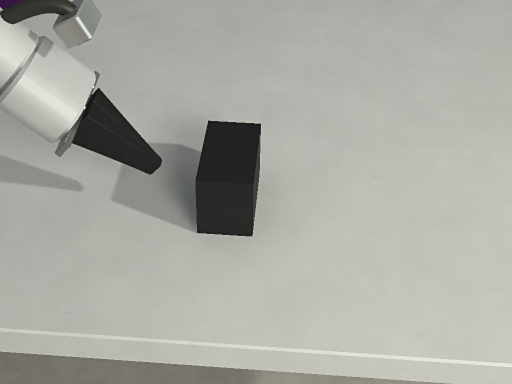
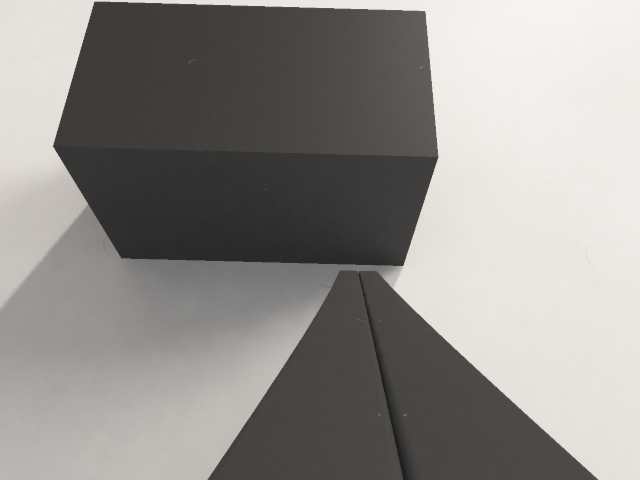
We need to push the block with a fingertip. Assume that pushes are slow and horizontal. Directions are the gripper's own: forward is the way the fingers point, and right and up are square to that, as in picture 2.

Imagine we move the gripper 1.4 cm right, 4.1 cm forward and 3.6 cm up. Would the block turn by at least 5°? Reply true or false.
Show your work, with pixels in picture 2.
The push goes from (356, 302) to (403, 114).
In picture 2, it goes mostly up.
The center of mass is at (261, 144). Projected to the push's height, it's at (254, 83).
The push's line passes right of the center of mass.
Pushing up, right of the center of mass, turns it counterclockwise.
Answer: true
